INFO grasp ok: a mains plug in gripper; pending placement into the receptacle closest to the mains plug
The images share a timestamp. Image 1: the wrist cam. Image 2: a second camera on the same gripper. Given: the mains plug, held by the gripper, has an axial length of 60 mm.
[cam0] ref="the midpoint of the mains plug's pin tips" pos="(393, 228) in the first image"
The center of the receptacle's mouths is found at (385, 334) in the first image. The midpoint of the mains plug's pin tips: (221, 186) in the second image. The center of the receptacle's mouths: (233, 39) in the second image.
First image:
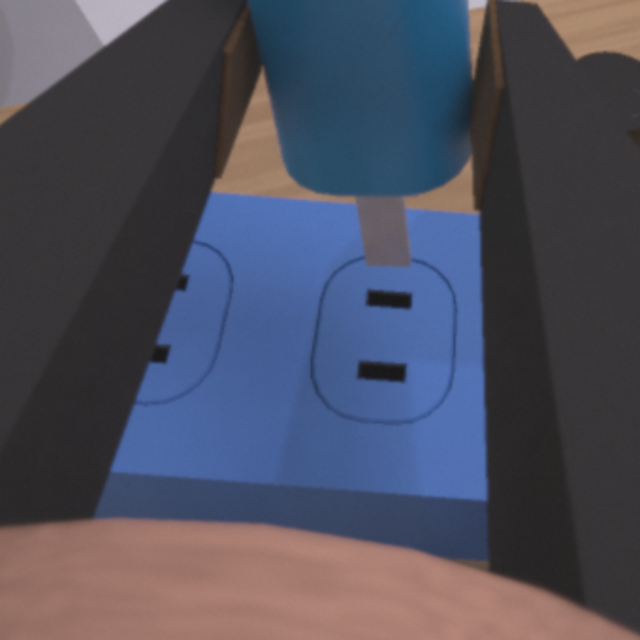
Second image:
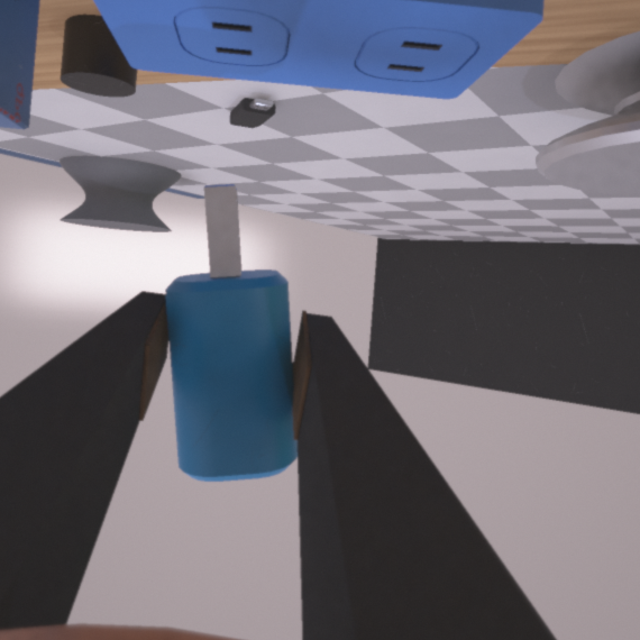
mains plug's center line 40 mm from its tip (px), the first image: (365, 17)
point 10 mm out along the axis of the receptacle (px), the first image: (387, 303)
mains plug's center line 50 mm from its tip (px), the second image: (236, 417)
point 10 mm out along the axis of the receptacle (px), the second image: (229, 86)
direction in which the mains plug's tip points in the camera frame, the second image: [-0.06, -0.99, -0.09]
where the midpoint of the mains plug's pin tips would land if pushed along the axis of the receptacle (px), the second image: (233, 40)
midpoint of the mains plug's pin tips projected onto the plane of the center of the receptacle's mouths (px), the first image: (385, 333)
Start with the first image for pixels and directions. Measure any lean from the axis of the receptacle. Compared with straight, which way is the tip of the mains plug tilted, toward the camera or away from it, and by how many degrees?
Toward the camera, 6°
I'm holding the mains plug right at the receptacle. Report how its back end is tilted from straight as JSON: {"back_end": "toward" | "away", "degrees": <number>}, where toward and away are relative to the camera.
{"back_end": "away", "degrees": 6}
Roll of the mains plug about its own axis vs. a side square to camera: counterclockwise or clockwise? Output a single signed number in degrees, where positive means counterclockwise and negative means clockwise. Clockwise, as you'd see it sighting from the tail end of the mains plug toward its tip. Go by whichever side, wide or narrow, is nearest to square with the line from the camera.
-12
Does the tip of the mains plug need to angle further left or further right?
Further left
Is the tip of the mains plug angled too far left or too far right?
Too far right
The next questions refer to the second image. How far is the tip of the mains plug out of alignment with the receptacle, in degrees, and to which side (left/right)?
8 degrees, left
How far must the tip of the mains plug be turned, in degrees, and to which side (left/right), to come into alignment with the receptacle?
8 degrees, right
